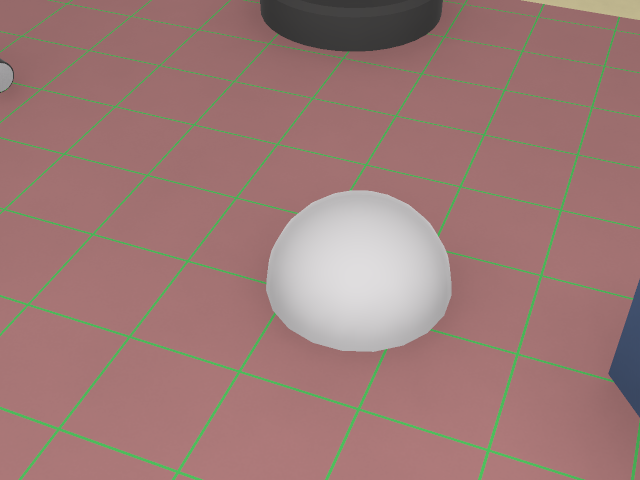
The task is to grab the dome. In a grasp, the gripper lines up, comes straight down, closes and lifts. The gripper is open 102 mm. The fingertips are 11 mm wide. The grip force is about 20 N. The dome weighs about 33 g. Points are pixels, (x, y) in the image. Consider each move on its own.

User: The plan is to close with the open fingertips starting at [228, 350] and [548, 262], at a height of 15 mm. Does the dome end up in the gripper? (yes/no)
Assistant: no

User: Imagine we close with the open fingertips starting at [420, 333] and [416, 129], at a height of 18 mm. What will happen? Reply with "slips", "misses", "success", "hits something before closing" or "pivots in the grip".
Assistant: slips
